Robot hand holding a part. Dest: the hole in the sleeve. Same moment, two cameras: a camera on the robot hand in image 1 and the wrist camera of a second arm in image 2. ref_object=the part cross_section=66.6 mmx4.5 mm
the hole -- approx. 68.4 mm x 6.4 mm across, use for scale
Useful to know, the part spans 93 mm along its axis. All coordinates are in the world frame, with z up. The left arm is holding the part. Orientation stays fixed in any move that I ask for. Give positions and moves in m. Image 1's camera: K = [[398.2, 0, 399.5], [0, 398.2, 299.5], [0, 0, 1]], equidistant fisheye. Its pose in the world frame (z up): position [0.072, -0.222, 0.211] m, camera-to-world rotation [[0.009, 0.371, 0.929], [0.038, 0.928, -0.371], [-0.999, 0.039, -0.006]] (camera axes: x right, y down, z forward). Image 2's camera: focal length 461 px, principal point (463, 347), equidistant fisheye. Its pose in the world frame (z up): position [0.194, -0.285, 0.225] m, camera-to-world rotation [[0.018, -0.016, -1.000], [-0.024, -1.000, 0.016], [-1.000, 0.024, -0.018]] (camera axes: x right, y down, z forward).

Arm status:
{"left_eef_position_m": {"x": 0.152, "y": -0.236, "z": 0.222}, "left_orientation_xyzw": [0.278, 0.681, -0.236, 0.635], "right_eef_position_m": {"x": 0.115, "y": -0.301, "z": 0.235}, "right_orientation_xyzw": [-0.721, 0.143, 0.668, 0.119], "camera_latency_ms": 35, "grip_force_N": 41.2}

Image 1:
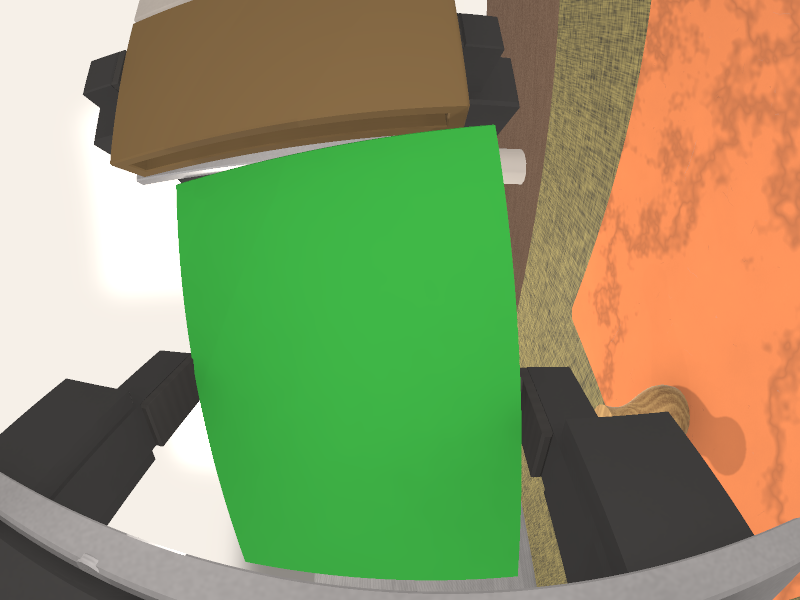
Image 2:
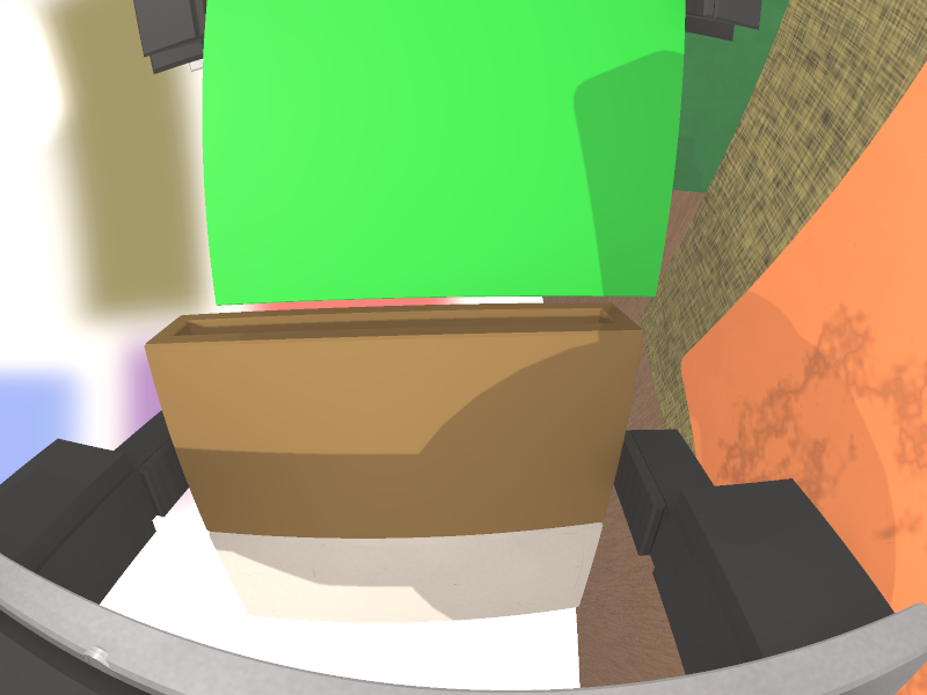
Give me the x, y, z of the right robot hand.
{"x": 0.115, "y": -0.301, "z": 0.235}

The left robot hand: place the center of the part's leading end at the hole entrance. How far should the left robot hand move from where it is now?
{"x": -0.002, "y": -0.003, "z": 0.009}

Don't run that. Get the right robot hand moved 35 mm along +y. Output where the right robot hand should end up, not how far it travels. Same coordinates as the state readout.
{"x": 0.115, "y": -0.266, "z": 0.235}
